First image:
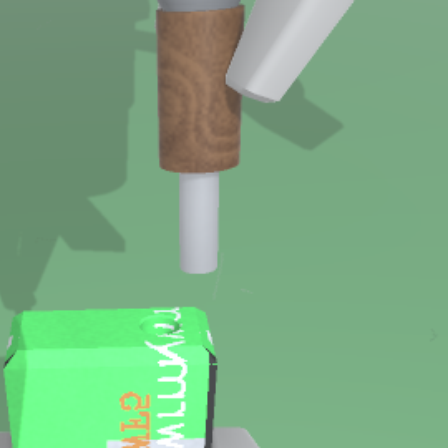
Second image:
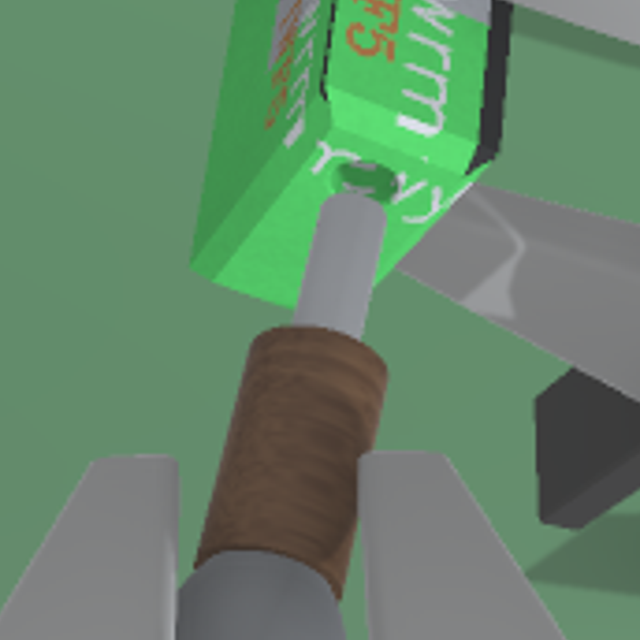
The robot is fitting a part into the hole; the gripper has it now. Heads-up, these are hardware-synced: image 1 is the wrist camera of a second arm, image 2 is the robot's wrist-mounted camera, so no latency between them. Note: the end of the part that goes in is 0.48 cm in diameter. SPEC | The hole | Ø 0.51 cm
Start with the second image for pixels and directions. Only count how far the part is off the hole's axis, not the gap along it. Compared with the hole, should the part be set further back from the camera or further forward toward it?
Further back
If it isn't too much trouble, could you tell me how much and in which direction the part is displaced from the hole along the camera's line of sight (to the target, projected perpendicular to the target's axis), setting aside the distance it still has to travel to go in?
5.4 mm toward the camera
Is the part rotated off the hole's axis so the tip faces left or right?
Right
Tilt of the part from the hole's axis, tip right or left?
Right
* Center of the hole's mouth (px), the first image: [160, 324]
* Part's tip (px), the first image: [198, 267]
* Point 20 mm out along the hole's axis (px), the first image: [163, 166]
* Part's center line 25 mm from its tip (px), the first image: [199, 46]
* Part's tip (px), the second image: [354, 212]
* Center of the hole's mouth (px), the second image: [363, 185]
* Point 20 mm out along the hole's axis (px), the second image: [333, 419]
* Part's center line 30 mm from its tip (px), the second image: [263, 599]
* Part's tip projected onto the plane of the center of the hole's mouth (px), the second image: [363, 137]
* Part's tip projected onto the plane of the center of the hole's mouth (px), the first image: [196, 315]
